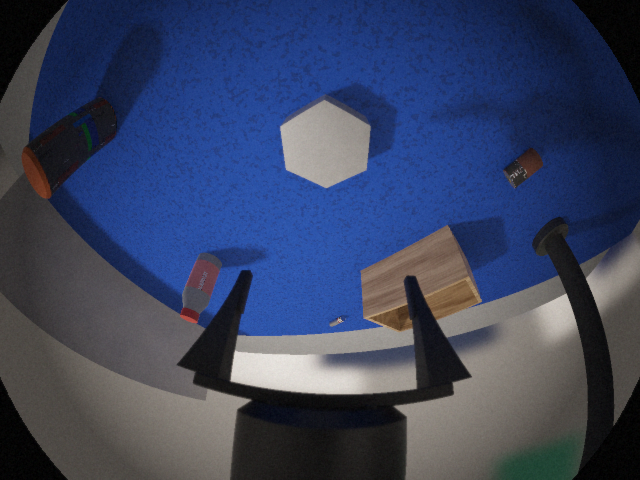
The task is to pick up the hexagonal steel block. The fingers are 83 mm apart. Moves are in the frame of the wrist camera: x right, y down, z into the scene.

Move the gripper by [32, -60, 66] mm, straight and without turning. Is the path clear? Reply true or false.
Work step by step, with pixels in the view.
Path of the gripper's tip: [328, 276] to [363, 191]
Height above the table: 135 mm to 44 mm
Nothing is in the way.
Answer: true
